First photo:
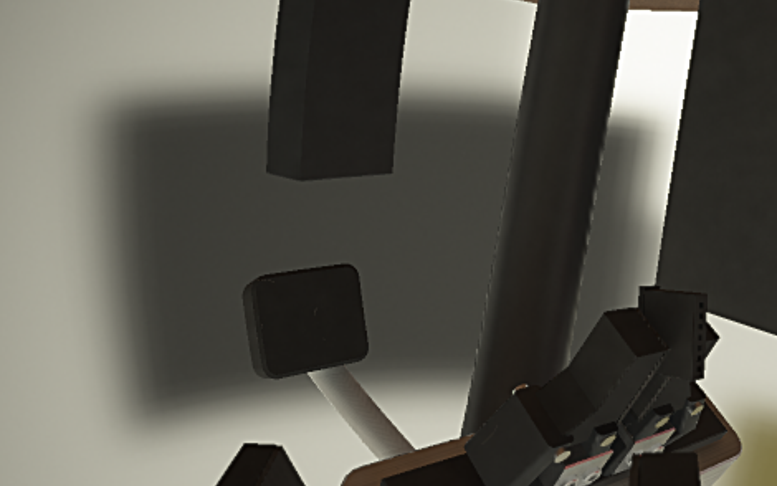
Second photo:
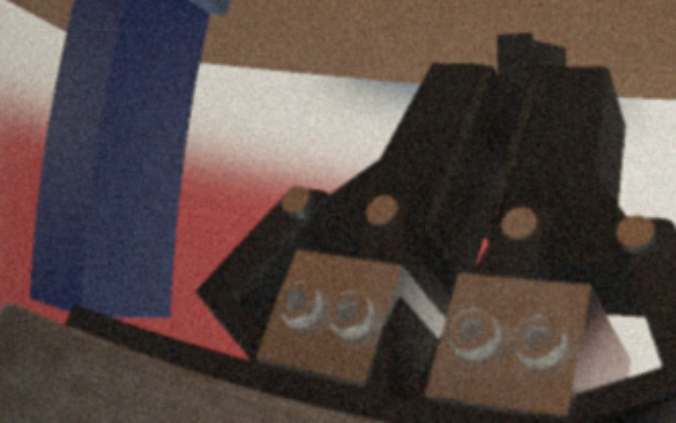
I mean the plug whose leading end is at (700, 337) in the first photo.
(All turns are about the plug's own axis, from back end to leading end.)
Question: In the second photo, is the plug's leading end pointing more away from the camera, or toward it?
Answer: away

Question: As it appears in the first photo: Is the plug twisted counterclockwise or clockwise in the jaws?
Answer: clockwise
